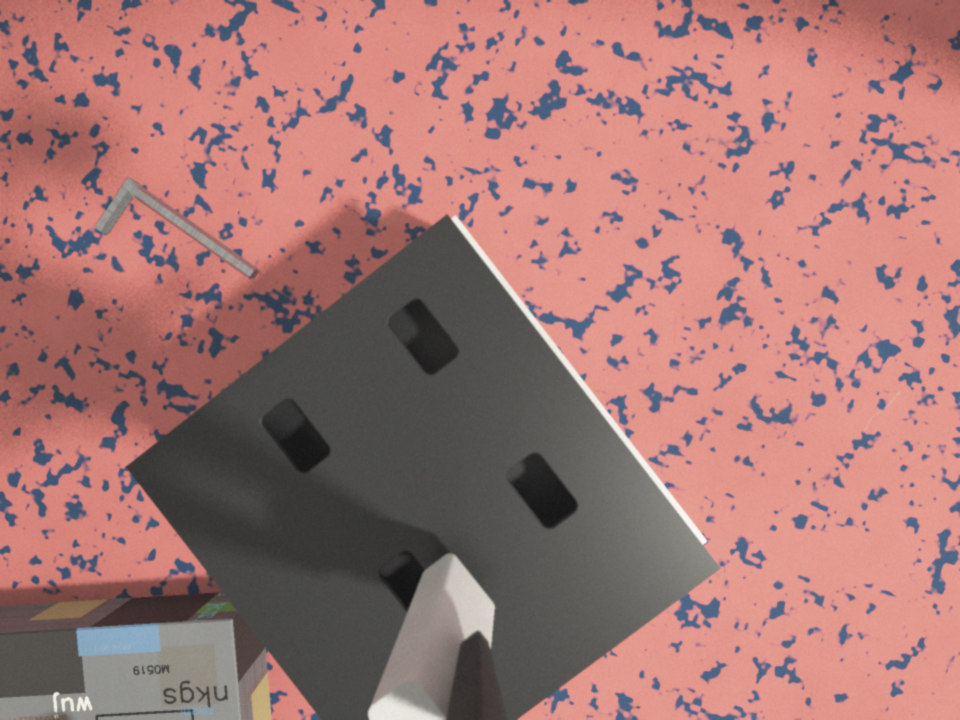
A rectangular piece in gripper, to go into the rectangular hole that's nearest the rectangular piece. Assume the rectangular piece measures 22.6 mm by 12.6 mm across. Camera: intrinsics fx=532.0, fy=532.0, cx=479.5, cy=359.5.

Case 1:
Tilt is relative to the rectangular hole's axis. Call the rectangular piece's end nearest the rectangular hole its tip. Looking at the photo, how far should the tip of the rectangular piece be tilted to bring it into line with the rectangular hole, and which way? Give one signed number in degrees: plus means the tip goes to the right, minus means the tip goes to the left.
-2°

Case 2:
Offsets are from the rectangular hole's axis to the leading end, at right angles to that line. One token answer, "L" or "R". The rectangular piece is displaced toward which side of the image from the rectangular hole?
R

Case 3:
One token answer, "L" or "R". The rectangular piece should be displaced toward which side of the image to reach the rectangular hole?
L

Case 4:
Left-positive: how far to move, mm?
14 mm

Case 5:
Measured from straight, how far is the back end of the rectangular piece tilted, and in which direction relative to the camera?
3°, away from the camera

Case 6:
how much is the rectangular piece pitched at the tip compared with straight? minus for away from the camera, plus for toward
+3°

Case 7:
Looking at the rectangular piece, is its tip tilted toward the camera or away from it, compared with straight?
toward

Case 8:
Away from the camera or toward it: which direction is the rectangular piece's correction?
Away from the camera.

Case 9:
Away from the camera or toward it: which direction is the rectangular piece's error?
Toward the camera.
